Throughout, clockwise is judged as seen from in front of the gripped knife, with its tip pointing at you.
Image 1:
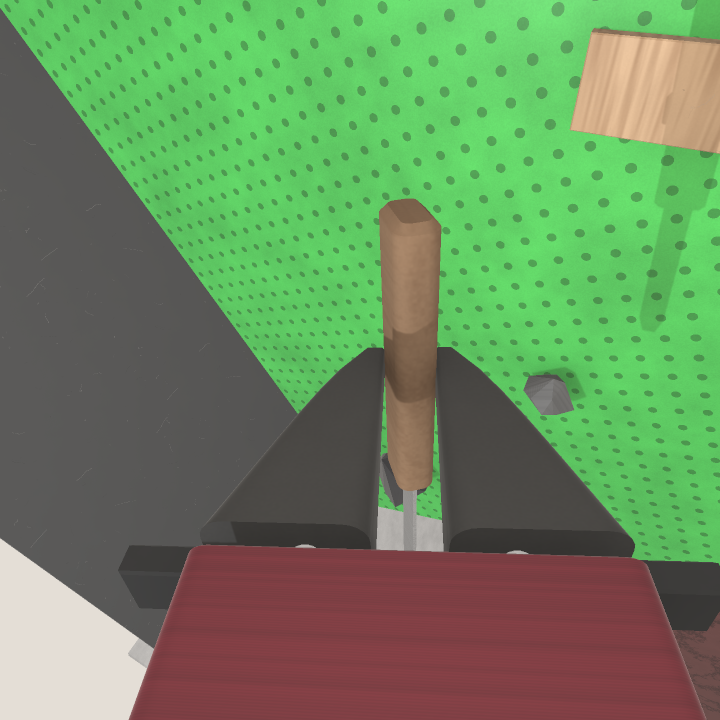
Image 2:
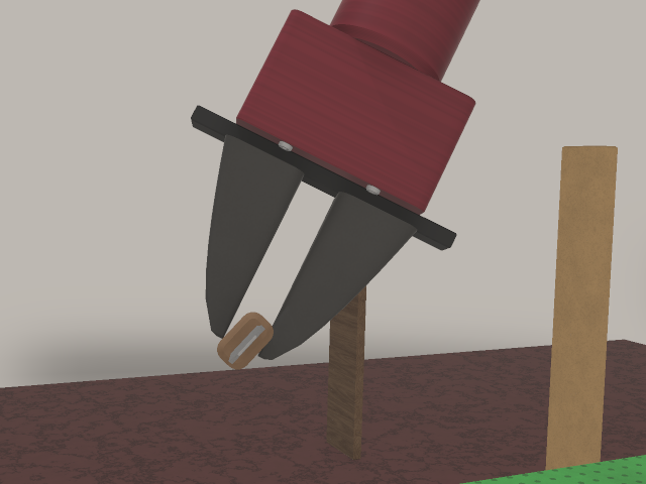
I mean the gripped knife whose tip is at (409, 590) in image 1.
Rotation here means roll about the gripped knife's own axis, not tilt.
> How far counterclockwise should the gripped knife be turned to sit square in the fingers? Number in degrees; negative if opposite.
17
